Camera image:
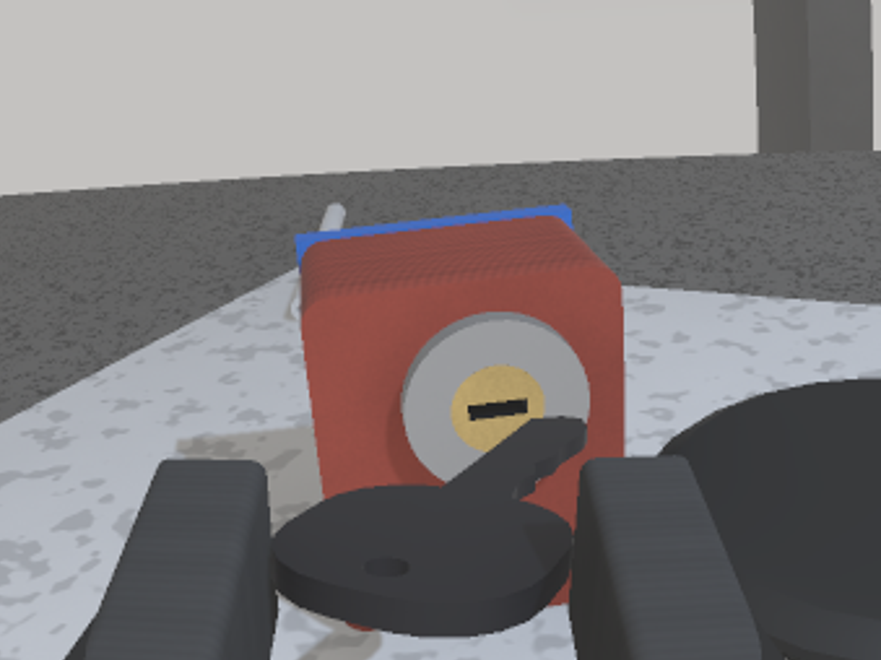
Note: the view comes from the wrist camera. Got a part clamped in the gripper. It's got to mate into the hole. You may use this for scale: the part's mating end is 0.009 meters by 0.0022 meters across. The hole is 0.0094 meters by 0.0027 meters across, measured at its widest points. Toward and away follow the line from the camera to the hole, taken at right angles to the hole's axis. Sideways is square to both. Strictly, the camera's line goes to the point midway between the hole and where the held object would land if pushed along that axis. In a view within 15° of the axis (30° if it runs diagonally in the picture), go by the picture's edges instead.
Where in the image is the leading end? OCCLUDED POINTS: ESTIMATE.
[571, 425]
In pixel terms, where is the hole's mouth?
[498, 409]
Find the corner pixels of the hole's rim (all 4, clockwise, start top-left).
[467, 405], [527, 397], [528, 413], [469, 421]
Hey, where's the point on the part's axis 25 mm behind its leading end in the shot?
[500, 487]
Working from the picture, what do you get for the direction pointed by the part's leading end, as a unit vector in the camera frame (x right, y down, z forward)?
[0.46, -0.13, 0.88]
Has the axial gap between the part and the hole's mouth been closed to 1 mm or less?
No
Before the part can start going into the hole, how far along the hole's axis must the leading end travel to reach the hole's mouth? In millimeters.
30.7 mm
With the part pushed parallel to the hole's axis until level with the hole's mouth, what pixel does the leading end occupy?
[523, 341]
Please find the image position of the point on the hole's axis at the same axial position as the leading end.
[538, 504]
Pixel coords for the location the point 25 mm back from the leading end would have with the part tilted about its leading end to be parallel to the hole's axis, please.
[625, 523]
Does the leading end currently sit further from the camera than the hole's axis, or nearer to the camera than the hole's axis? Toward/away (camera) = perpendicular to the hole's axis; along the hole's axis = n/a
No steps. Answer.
Nearer
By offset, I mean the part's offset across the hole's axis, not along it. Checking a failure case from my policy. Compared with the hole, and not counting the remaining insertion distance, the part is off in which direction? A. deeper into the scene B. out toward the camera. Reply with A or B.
B
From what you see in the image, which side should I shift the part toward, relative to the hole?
The left
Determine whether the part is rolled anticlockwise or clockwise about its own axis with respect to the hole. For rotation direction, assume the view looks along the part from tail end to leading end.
Clockwise
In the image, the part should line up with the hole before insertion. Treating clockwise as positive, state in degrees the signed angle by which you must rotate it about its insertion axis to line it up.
-4°
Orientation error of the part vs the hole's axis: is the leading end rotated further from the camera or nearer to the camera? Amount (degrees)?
22° further
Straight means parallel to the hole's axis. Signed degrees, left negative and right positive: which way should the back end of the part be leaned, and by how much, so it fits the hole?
+24°
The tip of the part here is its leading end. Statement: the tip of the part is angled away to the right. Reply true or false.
true
